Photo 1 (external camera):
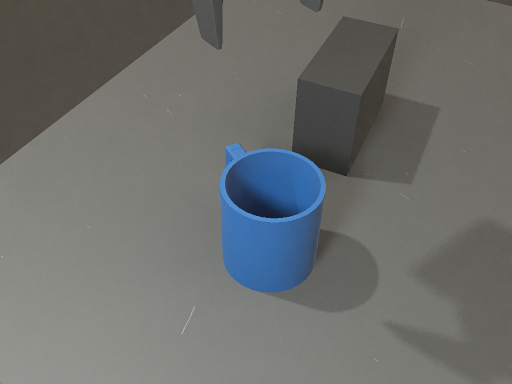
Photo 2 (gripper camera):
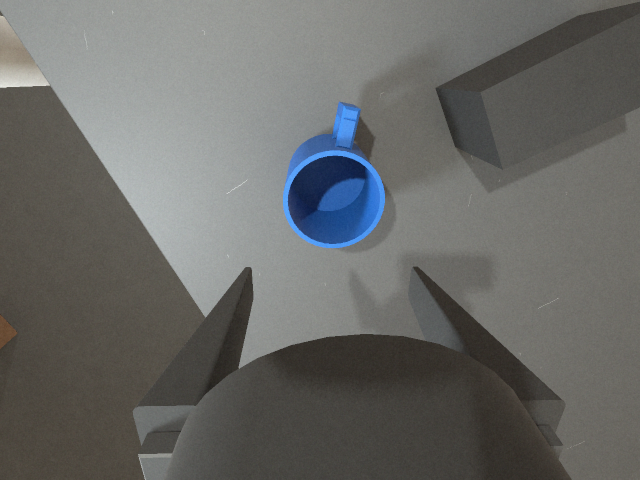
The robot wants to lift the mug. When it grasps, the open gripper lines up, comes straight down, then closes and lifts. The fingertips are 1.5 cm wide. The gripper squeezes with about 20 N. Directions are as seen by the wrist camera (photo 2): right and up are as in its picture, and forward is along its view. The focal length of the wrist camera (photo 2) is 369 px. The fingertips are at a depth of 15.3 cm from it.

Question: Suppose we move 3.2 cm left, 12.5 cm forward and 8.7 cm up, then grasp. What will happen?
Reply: A finger hits the mug on the way in.

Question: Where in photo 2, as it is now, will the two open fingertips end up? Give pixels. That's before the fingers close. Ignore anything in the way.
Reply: (240, 147) and (327, 148)

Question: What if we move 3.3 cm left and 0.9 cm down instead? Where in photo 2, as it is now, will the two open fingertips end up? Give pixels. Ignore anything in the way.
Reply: (173, 303) and (331, 302)

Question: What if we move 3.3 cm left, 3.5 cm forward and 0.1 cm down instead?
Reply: (199, 276) and (328, 275)

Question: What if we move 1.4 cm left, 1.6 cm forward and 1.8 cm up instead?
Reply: (227, 238) and (369, 238)

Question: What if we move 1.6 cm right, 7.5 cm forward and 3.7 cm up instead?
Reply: (301, 207) and (406, 207)

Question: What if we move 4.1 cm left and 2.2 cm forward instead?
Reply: (173, 277) and (311, 276)

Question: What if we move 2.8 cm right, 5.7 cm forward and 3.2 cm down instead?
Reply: (320, 327) and (433, 326)

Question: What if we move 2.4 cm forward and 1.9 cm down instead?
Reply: (261, 315) and (397, 314)

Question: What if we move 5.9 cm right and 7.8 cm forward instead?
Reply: (370, 268) and (473, 267)
